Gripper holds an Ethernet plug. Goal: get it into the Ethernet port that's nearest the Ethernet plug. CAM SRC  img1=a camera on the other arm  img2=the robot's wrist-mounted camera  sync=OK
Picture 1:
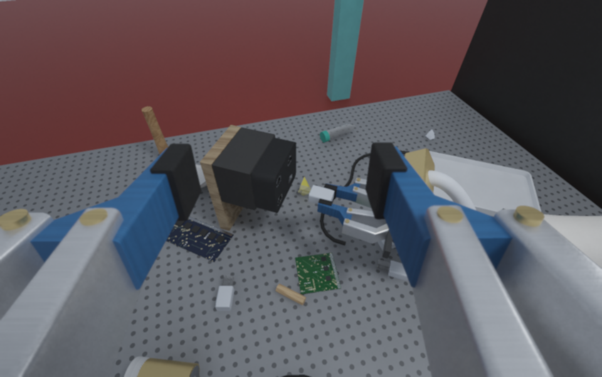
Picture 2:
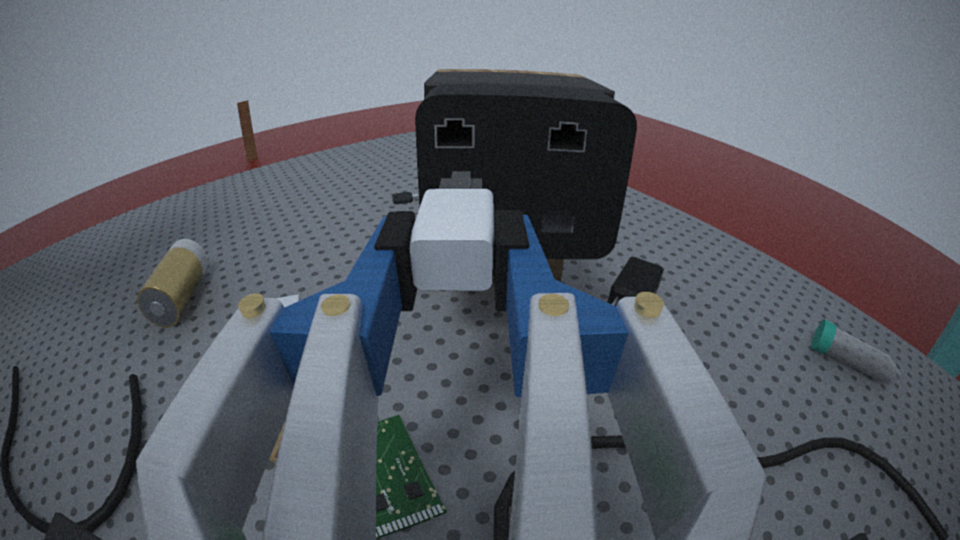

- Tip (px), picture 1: (298, 189)
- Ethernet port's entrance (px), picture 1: (278, 181)
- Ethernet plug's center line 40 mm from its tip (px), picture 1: (331, 198)
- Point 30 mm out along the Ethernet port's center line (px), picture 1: (303, 187)
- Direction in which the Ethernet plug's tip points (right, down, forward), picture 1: [-0.94, -0.25, 0.21]
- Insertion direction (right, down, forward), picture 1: [-0.95, -0.23, 0.20]
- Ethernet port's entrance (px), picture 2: (454, 136)
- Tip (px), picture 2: (462, 188)
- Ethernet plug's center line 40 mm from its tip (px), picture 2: (451, 264)
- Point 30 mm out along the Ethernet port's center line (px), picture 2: (448, 165)
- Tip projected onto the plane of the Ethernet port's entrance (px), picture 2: (464, 163)
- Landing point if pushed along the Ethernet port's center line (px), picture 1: (280, 185)
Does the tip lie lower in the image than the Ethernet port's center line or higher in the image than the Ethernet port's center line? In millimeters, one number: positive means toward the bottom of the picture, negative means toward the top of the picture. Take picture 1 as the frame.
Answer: 4
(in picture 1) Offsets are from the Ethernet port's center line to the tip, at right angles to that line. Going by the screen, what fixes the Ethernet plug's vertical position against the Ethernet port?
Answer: Bring it higher
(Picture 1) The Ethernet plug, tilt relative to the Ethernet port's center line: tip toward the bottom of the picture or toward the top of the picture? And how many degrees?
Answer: Up, 1°
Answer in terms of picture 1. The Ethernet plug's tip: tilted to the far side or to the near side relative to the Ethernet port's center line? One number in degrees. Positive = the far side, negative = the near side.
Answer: 1
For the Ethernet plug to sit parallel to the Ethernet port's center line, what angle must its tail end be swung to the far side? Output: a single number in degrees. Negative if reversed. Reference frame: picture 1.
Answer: 1
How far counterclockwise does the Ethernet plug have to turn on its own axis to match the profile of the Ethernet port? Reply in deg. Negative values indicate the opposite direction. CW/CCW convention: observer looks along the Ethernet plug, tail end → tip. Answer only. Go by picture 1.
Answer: -1
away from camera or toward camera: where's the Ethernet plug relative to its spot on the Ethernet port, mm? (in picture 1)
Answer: away from camera, 9 mm
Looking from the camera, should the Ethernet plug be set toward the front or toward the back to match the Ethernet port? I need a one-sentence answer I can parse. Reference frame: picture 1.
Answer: It should be set toward the front.
